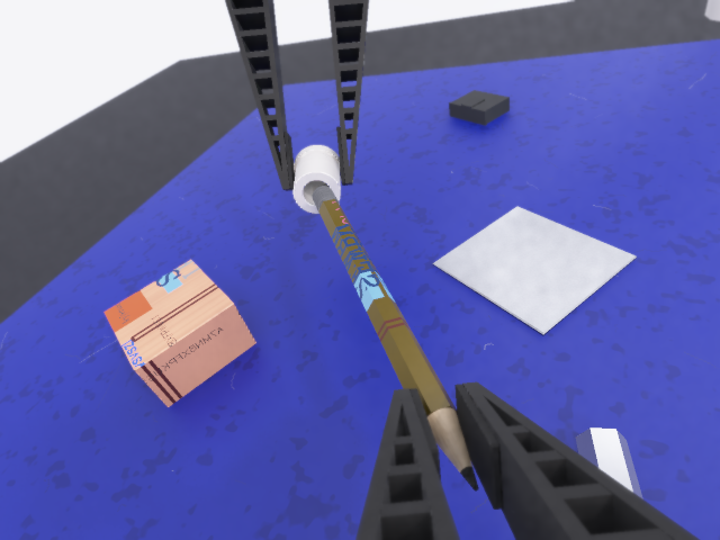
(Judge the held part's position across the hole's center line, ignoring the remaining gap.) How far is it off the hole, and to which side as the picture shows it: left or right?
2.5 mm to the right
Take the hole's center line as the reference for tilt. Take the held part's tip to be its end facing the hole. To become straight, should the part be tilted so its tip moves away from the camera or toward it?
It should be tilted so its tip moves toward the camera.
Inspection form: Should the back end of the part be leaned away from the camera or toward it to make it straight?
The back end should be leaned 3° away from the camera.
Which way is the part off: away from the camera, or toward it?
toward
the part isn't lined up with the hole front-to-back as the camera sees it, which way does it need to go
back, away from the camera
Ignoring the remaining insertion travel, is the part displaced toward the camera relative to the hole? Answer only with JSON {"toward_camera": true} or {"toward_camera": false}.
{"toward_camera": true}
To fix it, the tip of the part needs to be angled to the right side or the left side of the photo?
It needs to be angled to the right side.
